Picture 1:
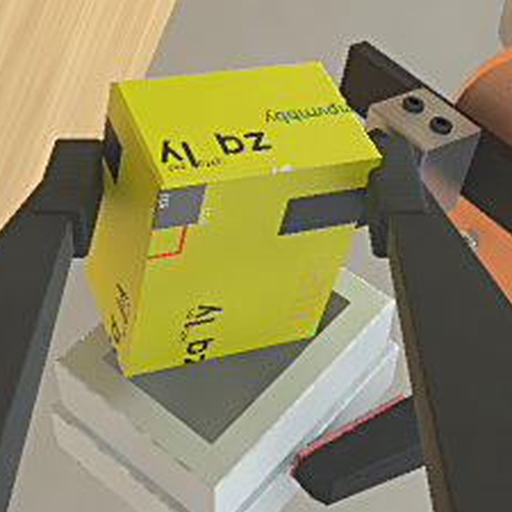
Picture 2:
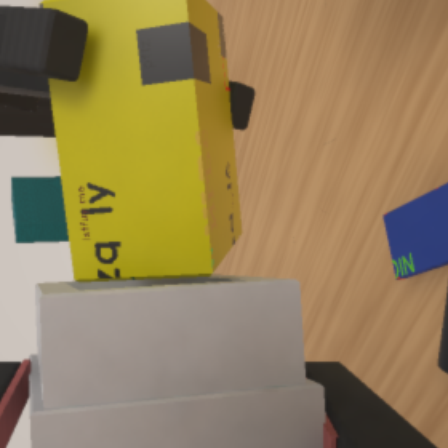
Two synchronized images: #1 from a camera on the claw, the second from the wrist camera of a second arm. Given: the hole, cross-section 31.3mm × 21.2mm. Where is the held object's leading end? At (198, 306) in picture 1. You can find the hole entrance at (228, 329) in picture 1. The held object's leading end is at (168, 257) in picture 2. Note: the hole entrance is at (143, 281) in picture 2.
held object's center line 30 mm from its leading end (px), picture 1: (237, 155)
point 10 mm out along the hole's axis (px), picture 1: (228, 288)
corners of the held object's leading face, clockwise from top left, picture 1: (88, 277), (261, 247), (308, 335), (126, 375)
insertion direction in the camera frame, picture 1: [-0.02, 0.66, 0.75]
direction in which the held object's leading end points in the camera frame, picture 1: [-0.20, 0.70, 0.69]
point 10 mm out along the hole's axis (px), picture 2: (139, 213)
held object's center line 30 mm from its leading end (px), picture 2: (147, 54)
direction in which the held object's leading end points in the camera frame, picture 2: [0.11, 0.99, 0.14]
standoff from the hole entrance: 3.4 mm
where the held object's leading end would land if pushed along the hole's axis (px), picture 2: (169, 279)
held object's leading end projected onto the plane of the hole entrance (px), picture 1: (199, 320)

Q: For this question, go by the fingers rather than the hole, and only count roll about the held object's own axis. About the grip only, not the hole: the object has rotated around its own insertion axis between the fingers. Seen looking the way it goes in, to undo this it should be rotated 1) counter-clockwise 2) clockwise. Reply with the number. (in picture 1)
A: 2

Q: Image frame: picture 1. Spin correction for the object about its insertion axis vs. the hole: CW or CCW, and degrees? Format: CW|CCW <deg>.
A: CCW 28

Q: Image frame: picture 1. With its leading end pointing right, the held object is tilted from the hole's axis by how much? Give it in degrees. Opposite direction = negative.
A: -11

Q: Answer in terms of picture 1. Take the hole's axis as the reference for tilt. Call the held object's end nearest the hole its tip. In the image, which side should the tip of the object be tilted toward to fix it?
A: Right

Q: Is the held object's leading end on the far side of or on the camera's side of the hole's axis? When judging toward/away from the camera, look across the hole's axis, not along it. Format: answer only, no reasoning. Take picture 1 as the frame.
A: far side

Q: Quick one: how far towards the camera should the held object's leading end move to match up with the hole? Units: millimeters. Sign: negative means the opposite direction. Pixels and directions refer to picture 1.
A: +1.8

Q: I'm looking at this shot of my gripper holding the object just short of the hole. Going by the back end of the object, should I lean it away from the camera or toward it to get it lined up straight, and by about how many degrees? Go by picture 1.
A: Toward the camera, 4°

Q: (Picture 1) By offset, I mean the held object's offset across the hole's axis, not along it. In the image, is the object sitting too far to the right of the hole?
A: No

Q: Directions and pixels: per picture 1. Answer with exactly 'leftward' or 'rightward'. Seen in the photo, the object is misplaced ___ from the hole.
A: leftward

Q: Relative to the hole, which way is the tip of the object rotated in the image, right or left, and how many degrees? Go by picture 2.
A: Right, 3 degrees
